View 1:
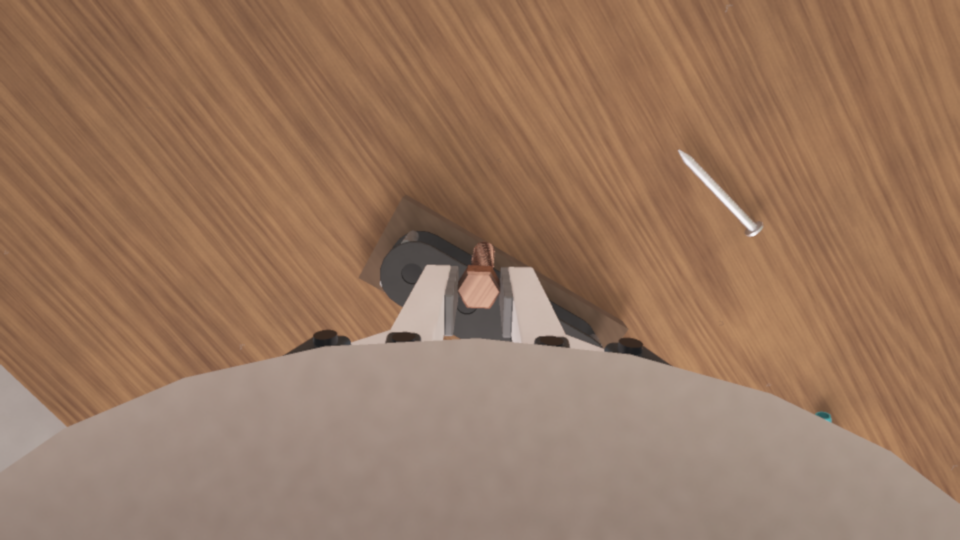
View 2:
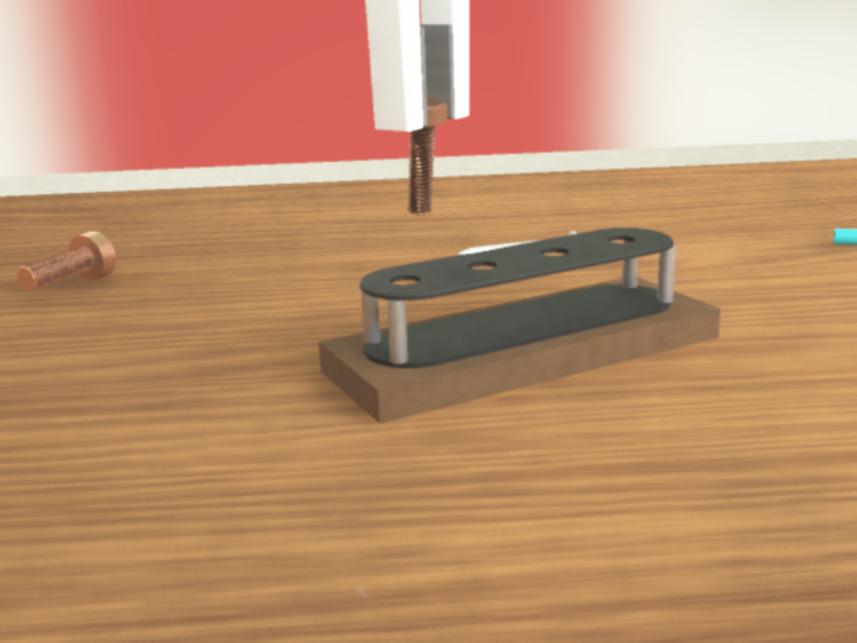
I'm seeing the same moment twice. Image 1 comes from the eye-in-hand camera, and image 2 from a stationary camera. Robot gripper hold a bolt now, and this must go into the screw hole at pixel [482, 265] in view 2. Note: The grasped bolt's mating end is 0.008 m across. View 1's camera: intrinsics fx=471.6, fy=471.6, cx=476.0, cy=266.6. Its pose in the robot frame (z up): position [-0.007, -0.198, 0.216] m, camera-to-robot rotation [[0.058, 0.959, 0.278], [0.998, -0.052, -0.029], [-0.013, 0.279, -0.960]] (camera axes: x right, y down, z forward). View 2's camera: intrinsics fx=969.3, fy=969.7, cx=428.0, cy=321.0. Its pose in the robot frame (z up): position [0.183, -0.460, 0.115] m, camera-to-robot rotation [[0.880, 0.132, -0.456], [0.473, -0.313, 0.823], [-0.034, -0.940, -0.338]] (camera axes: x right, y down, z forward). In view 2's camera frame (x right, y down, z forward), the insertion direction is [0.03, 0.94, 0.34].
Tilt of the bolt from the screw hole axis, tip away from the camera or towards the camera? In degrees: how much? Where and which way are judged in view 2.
away, 6 deg
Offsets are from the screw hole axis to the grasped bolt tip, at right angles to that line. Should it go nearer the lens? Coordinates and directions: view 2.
Yes
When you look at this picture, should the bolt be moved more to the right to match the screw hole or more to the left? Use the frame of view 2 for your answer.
right
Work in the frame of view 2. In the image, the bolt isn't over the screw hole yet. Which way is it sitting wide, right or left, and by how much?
Left, 19 mm
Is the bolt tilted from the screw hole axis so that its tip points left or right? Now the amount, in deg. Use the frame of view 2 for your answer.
left, 4 deg
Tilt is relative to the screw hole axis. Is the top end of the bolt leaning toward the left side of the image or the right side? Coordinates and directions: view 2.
Right side
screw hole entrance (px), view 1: [466, 304]
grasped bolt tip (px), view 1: [484, 251]
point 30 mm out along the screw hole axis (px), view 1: [464, 334]
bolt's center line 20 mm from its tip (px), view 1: [481, 272]
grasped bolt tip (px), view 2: [419, 211]
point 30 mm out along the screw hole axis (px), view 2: [480, 165]
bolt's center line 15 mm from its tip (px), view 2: [421, 164]
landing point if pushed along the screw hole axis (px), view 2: [420, 249]
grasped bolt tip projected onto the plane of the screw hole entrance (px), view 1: [484, 243]
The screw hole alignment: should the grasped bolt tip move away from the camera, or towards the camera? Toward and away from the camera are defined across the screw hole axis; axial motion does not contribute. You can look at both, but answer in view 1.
away
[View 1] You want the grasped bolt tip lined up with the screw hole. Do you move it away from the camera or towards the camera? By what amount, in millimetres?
away, 27 mm
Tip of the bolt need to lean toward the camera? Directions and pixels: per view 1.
No
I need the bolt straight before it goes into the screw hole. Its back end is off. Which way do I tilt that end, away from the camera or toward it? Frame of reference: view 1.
Toward the camera.
